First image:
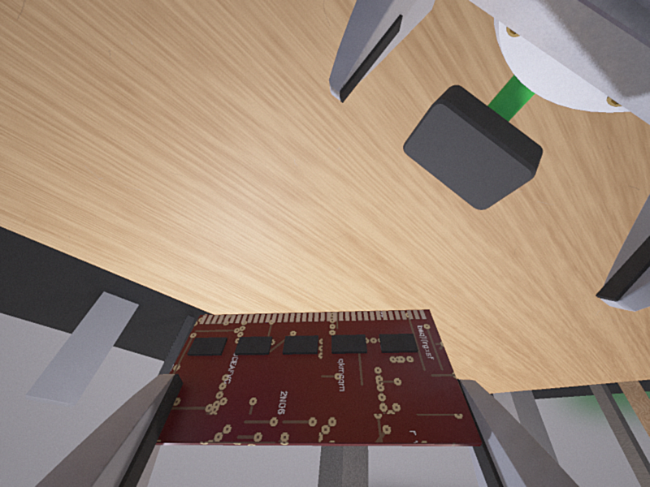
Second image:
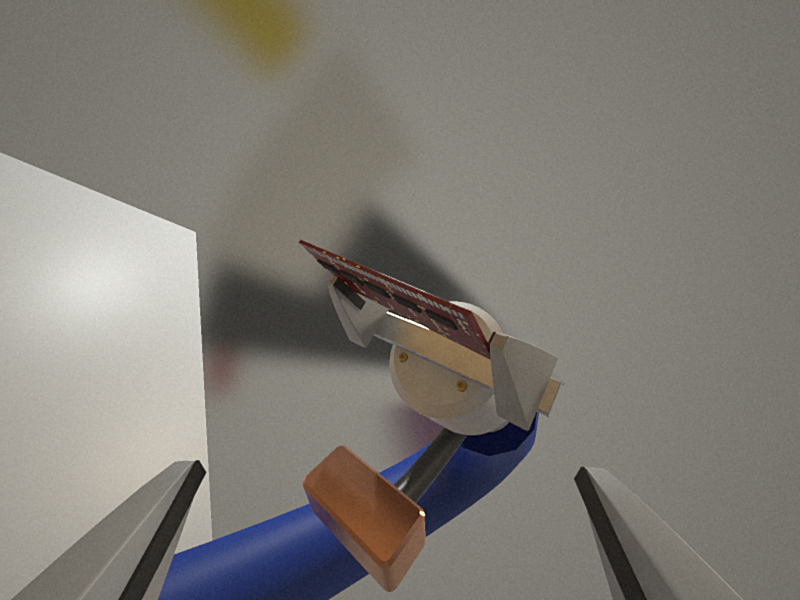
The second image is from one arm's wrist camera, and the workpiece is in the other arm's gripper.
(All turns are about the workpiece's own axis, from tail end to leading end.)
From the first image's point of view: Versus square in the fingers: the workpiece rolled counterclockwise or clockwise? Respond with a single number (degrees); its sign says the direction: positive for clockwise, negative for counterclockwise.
-4
